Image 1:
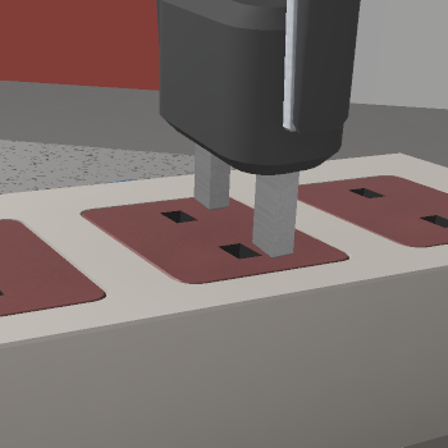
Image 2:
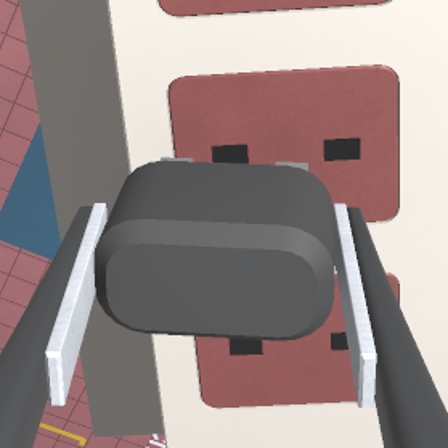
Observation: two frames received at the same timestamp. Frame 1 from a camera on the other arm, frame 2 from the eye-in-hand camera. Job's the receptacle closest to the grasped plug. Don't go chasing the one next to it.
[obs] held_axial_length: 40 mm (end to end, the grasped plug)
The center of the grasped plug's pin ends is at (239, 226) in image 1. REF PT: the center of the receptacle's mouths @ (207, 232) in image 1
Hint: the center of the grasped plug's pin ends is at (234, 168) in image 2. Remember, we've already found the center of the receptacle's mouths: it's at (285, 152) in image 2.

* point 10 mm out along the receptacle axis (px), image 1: (211, 180)
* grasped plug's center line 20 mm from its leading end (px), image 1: (245, 115)
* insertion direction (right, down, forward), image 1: [-0.02, 0.92, 0.39]
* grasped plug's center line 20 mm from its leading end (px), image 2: (224, 222)
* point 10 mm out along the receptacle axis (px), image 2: (288, 180)
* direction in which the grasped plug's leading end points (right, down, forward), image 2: [0.09, -0.30, 0.95]
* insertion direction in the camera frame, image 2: [0.01, -0.37, 0.93]
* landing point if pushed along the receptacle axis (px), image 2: (234, 156)
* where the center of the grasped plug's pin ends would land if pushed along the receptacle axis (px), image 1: (237, 249)
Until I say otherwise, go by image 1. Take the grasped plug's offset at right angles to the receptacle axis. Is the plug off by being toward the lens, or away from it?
Toward the lens, 8.3 mm.
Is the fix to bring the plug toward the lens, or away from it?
Away from the lens, 8.3 mm.
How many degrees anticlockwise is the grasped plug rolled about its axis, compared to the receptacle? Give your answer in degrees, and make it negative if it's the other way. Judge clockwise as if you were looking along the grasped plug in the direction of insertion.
-3.7
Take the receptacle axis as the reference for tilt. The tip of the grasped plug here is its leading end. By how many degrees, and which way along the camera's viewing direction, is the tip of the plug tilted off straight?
6.3° away from the camera
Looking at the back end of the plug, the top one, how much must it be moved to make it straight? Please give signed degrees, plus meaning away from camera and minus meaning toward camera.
+6.3°
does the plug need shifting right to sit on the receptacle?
no
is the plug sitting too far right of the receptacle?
yes
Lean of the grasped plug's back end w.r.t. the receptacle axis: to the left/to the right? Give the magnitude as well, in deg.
1.9 deg left
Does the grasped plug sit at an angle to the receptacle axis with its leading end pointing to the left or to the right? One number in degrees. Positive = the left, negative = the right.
-1.9
